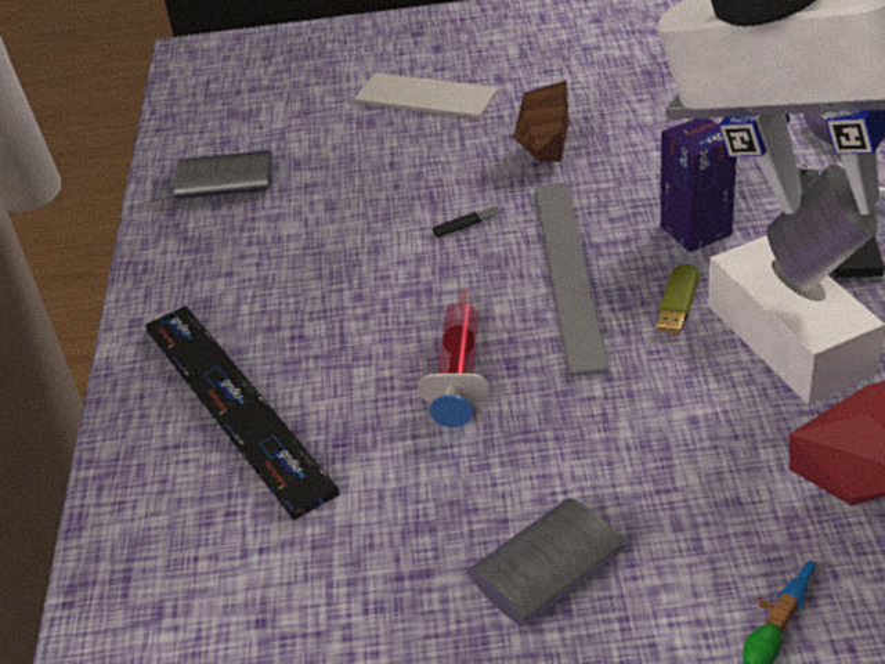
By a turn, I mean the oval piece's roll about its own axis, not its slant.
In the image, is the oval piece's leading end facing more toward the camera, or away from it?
away
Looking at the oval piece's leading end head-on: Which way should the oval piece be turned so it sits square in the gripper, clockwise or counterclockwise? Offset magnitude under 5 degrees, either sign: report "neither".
clockwise
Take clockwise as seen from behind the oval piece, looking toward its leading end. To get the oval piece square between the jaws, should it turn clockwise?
no
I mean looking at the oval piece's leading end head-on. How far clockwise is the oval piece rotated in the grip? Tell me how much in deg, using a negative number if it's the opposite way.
-33
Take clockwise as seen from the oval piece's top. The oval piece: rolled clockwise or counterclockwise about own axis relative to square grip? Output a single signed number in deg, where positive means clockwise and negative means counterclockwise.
+33
